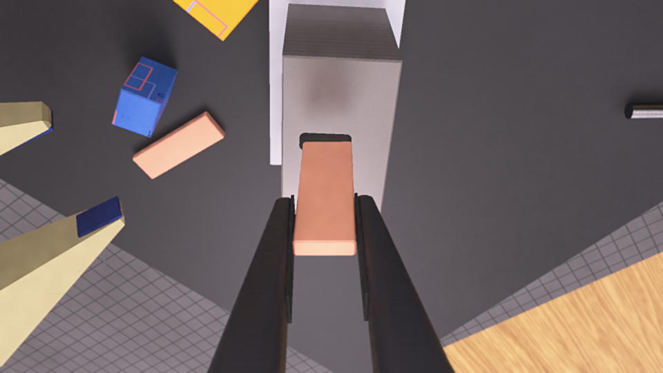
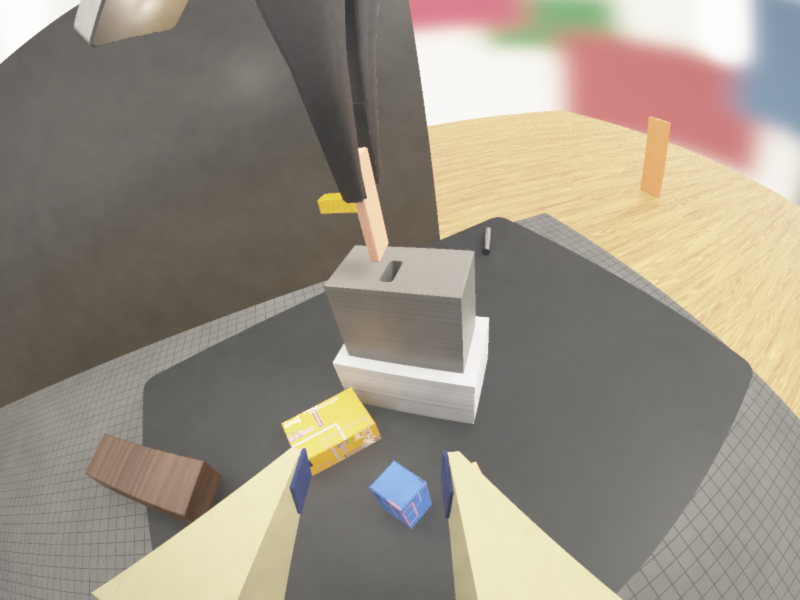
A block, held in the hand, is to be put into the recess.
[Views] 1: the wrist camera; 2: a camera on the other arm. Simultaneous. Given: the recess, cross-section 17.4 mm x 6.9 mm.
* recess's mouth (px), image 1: [325, 142]
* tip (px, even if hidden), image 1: [327, 147]
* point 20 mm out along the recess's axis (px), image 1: [326, 176]
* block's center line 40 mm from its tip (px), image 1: [325, 228]
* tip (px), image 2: [379, 252]
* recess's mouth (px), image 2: [391, 270]
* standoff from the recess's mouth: 10 mm
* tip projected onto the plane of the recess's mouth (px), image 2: [383, 270]
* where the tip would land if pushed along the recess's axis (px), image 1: [326, 131]
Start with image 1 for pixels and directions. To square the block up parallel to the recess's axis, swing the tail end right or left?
right
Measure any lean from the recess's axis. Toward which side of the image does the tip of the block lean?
Right
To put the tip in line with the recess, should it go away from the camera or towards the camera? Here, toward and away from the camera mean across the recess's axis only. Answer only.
away
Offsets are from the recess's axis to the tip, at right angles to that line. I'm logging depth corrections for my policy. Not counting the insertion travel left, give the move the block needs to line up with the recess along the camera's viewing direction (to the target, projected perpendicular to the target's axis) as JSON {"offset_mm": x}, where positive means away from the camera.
{"offset_mm": 4}
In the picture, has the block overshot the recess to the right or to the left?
It has overshot to the right.
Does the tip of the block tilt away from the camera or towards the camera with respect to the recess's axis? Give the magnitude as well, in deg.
away, 1°
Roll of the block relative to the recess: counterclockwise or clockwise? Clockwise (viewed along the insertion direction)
counterclockwise
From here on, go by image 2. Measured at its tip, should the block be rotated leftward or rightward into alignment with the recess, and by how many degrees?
Leftward, 2°
